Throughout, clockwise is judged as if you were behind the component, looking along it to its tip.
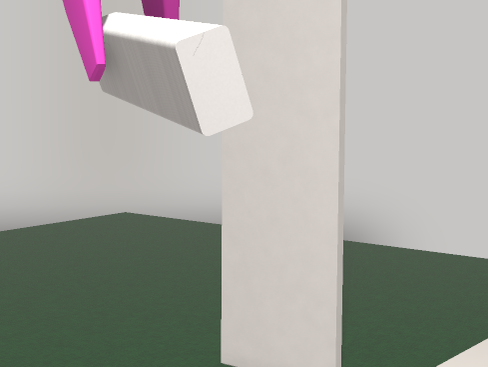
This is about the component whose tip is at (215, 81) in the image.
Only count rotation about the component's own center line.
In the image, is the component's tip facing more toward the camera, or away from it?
toward
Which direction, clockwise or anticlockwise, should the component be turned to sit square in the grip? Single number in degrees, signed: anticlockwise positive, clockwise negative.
20
